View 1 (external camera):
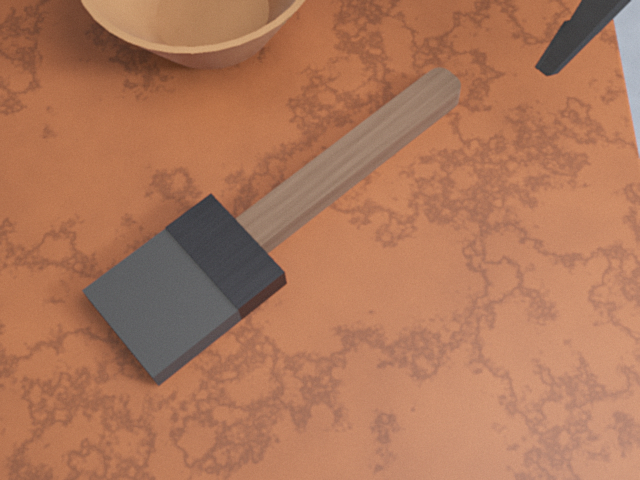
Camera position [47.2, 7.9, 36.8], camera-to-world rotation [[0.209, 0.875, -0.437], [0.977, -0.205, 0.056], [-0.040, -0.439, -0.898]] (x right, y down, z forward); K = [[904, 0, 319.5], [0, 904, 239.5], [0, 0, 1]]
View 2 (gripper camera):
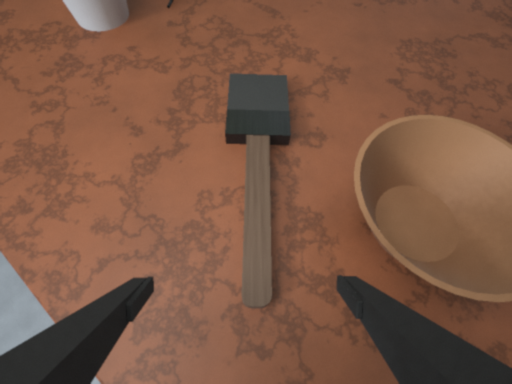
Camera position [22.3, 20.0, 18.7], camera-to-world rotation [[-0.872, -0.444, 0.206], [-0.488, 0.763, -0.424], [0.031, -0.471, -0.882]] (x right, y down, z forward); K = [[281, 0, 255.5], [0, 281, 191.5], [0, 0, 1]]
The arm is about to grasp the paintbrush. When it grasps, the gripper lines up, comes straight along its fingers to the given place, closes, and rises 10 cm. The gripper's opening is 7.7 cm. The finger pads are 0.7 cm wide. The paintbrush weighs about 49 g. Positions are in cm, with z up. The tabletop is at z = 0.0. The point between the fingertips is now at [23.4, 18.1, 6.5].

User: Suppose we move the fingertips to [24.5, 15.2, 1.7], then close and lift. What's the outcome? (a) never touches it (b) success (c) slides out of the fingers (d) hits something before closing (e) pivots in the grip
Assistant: a

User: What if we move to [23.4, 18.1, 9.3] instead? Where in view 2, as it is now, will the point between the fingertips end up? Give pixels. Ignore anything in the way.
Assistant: [246, 266]

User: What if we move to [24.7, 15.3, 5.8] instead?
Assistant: [252, 220]
